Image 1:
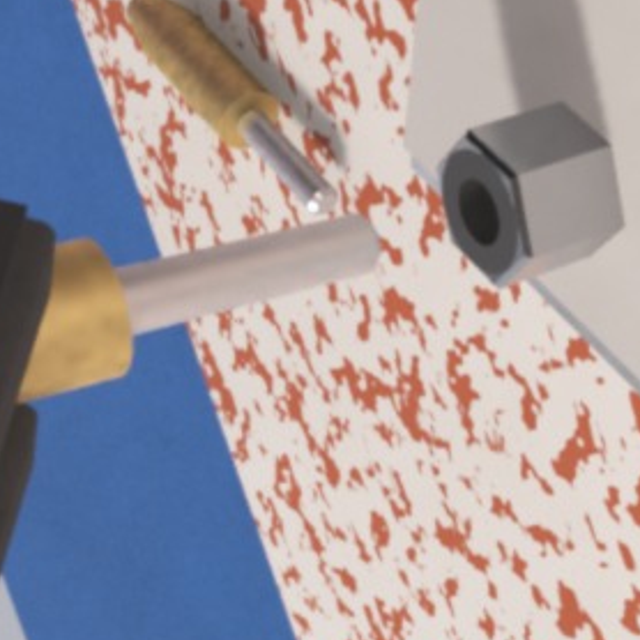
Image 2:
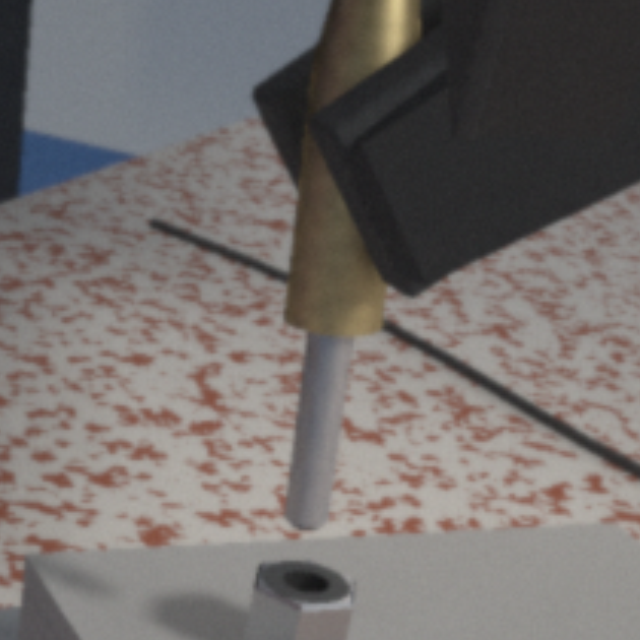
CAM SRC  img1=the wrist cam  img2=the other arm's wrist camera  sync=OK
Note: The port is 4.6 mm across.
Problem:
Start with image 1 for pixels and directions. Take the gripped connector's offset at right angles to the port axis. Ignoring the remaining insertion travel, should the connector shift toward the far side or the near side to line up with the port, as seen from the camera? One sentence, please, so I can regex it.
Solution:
It should shift toward the near side.

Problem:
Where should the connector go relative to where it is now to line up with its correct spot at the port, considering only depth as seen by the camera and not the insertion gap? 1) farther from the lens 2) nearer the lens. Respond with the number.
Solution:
2

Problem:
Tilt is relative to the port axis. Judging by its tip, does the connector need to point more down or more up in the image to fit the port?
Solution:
up

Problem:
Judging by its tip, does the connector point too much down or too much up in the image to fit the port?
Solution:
down
